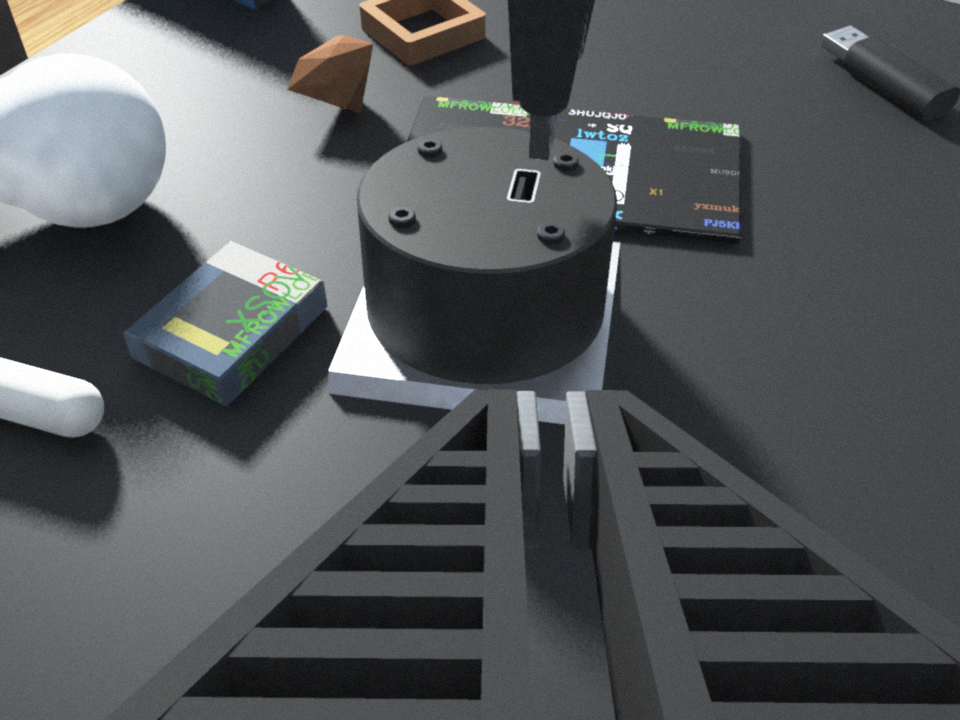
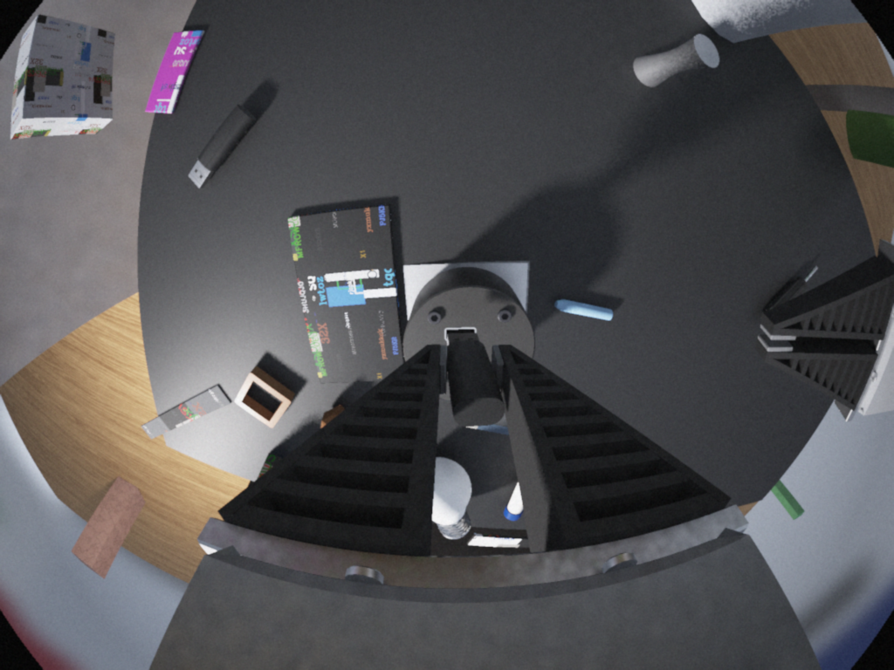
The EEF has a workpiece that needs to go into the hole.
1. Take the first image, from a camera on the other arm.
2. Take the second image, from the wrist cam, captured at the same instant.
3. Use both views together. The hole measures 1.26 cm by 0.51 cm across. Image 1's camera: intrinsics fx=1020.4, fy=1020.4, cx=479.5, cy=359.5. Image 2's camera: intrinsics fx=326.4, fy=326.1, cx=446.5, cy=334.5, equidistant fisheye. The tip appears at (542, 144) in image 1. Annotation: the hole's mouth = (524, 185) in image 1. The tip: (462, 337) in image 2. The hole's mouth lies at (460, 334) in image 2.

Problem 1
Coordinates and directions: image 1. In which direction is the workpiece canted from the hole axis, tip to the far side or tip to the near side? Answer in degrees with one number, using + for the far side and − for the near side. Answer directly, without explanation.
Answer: 4

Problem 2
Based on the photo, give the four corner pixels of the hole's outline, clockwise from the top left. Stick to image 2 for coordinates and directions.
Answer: (445, 329), (474, 328), (474, 339), (446, 339)

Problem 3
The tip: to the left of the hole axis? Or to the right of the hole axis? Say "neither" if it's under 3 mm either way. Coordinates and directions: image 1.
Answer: Right

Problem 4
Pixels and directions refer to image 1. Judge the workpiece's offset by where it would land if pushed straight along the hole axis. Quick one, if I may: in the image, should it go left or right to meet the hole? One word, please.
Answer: left

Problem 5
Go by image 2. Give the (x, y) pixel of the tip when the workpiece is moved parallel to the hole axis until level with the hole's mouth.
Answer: (461, 326)

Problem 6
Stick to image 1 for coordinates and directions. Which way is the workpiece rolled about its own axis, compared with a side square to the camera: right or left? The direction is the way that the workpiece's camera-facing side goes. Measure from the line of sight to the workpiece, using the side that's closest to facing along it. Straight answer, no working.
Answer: Left

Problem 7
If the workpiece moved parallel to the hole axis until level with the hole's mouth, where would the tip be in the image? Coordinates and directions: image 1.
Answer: (540, 188)

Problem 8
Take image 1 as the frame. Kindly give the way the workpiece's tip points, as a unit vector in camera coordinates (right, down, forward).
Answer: [0.00, 0.69, 0.73]

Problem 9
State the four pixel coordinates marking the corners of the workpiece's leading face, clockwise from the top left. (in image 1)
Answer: (537, 128), (556, 130), (548, 161), (528, 158)

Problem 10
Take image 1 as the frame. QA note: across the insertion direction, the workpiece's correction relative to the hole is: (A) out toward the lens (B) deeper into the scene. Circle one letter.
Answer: B

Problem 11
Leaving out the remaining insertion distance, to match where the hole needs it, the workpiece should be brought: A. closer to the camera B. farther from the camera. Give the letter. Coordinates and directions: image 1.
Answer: B

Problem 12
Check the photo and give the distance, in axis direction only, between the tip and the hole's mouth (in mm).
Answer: 12

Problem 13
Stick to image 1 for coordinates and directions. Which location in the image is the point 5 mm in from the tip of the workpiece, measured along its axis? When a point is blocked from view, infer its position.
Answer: (543, 125)

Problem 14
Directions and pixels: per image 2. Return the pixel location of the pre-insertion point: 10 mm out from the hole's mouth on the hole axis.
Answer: (461, 344)

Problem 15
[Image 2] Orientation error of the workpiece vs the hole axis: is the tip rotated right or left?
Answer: Left

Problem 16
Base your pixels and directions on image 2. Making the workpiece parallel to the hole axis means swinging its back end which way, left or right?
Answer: Left
